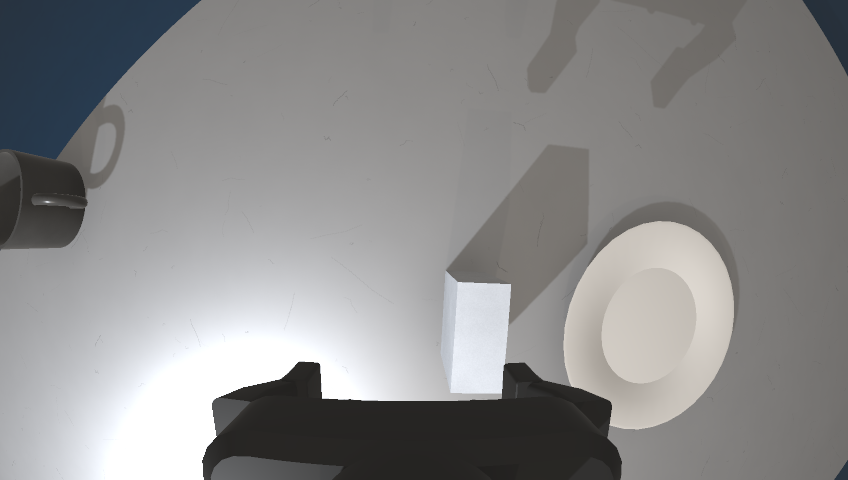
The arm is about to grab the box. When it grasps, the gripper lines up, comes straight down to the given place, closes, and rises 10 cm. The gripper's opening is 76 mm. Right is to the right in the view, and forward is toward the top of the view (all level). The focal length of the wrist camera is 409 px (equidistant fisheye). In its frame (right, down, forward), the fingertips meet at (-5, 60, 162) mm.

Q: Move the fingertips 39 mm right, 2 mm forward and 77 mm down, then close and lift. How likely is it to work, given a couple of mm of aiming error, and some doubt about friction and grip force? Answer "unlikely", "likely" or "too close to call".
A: likely

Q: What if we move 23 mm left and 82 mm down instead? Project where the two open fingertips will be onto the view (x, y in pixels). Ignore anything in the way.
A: (314, 336) and (437, 339)

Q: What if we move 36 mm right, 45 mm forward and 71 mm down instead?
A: (408, 266) and (537, 266)

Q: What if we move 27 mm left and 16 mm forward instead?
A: (259, 343) and (439, 349)

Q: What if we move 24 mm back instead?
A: (325, 433) and (499, 434)

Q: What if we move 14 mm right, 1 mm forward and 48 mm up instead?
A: (334, 432) and (576, 425)

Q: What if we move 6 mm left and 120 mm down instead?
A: (349, 325) and (457, 325)

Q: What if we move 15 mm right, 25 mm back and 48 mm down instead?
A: (369, 396) and (507, 394)

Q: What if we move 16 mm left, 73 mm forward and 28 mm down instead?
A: (297, 212) and (458, 213)
